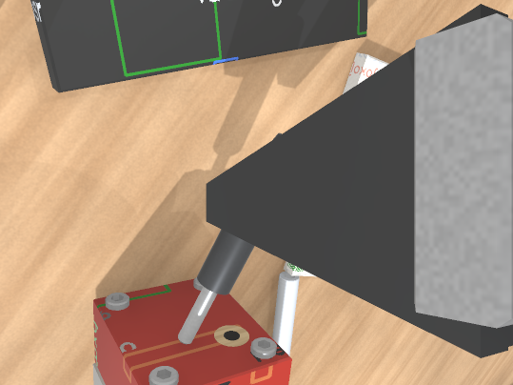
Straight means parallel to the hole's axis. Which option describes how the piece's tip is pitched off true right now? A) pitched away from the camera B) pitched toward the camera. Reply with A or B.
B
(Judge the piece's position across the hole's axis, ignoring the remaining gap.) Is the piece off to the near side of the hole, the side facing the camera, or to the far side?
near
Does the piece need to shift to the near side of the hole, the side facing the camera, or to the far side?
far
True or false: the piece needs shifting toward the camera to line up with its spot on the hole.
False
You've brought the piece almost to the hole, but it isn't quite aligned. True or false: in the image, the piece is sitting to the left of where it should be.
True
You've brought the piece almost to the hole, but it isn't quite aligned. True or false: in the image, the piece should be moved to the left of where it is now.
False
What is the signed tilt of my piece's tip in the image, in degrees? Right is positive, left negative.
-22°
